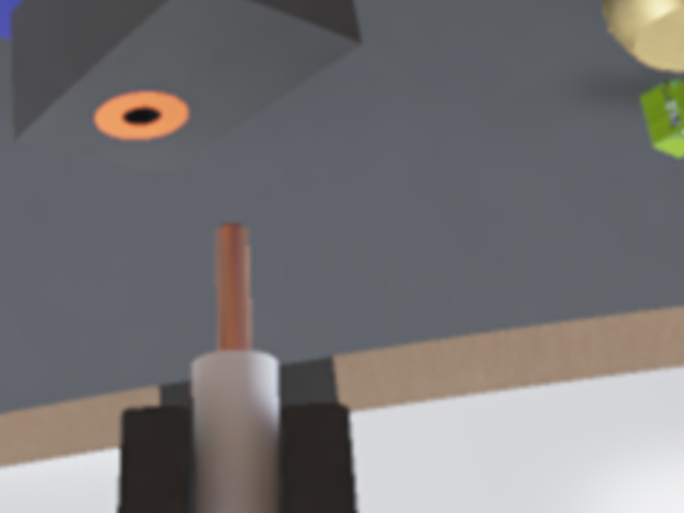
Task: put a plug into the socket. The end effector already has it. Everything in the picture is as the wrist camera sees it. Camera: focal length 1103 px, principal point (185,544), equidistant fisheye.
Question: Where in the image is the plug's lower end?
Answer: (231,227)
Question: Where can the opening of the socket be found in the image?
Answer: (141,116)
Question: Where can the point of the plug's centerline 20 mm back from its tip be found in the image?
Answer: (235,380)
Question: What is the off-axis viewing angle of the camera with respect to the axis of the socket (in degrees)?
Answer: 60.1°
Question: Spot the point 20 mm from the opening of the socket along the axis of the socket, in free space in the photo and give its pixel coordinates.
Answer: (155,270)
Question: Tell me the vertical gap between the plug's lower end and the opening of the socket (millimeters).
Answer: 10.4 mm
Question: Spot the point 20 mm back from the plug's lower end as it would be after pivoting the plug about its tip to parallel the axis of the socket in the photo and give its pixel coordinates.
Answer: (248,381)
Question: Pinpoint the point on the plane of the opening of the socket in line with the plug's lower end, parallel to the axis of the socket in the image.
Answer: (223,154)
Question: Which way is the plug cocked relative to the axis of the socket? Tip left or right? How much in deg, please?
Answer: Right, 4.6°
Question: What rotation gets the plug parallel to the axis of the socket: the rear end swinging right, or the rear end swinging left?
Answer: Right
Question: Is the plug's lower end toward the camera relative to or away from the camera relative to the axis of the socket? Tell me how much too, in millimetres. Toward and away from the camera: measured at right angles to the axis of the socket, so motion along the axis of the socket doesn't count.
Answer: Away, 12.0 mm
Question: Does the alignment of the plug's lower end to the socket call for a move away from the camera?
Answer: No
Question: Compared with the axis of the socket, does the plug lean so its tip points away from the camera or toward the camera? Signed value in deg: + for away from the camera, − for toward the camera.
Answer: +2.2
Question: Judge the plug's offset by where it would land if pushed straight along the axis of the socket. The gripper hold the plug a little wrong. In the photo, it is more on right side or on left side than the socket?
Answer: Right side
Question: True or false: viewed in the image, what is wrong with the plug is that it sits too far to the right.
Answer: True
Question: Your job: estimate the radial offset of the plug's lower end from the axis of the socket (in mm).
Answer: 15.2 mm
